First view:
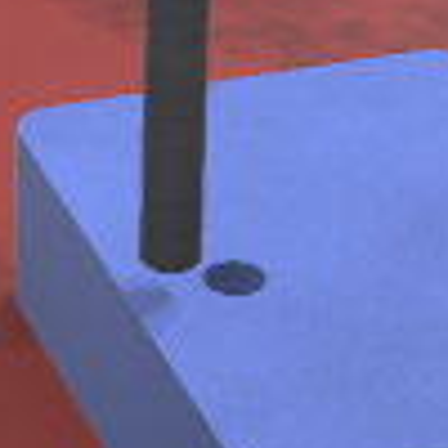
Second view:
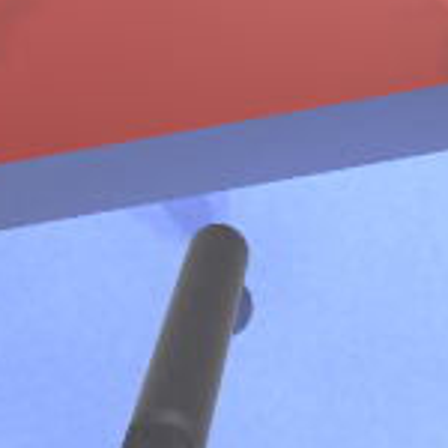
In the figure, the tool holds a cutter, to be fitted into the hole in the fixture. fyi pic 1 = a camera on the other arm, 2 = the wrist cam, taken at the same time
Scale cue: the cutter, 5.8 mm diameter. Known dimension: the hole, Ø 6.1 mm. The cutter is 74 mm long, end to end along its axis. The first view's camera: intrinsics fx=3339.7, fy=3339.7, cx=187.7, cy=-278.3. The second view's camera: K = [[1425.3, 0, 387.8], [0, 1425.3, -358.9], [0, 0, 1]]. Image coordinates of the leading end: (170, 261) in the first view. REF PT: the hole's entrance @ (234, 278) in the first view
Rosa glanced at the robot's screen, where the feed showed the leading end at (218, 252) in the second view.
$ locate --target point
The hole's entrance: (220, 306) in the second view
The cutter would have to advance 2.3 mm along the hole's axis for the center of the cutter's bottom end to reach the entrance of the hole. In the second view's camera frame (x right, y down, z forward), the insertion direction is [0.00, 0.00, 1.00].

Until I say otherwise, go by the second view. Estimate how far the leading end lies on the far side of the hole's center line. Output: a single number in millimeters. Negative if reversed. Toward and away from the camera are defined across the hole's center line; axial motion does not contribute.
-5.9
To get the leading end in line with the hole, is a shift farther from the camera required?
yes
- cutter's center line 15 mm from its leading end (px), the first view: (174, 117)
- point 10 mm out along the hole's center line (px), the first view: (238, 183)
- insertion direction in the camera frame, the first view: [-0.03, 0.93, 0.37]
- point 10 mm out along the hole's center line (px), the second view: (207, 359)
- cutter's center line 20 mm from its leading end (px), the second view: (188, 360)
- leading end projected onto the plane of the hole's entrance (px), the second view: (221, 241)
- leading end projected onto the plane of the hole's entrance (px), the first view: (169, 282)
